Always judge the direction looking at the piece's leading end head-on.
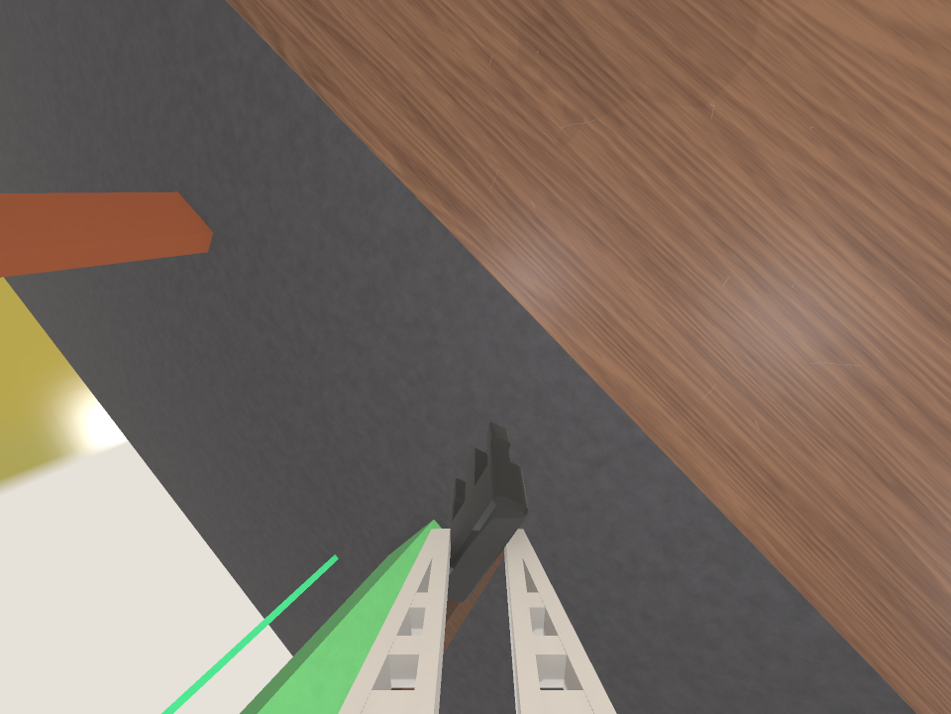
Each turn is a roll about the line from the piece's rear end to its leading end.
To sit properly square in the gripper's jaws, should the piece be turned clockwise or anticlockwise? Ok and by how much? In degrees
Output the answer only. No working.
28° clockwise
